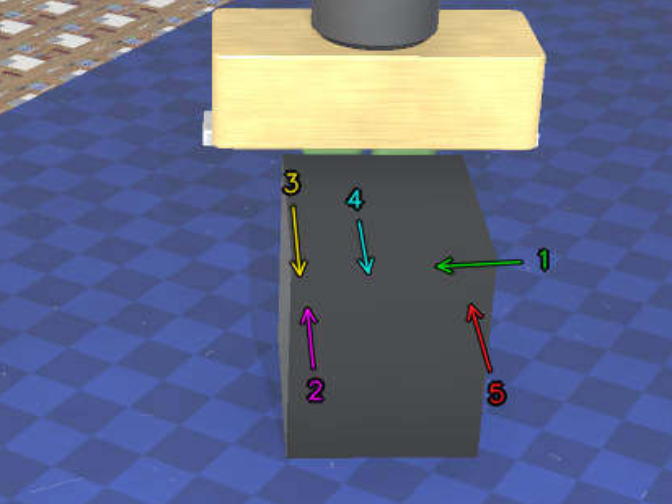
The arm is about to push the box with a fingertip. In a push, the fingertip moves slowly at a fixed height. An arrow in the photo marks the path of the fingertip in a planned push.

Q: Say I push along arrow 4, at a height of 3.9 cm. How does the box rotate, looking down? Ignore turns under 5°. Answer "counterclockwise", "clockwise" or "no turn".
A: no turn
